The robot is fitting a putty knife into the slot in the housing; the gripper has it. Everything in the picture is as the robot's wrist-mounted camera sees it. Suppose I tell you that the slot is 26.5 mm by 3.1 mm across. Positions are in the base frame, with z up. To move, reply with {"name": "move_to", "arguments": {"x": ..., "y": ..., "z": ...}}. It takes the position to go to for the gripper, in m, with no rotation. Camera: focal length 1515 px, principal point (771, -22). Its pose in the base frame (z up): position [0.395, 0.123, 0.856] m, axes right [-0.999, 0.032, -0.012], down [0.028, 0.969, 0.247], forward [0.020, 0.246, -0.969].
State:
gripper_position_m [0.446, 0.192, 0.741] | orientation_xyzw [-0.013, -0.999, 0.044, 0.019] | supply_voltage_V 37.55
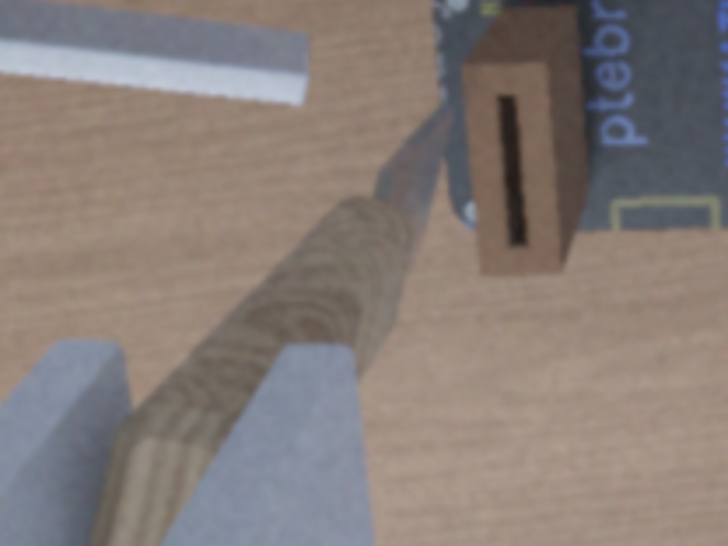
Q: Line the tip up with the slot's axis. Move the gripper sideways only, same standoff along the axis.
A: {"name": "move_to", "arguments": {"x": 0.436, "y": 0.195, "z": 0.741}}
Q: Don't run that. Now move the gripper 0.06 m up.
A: {"name": "move_to", "arguments": {"x": 0.446, "y": 0.192, "z": 0.801}}
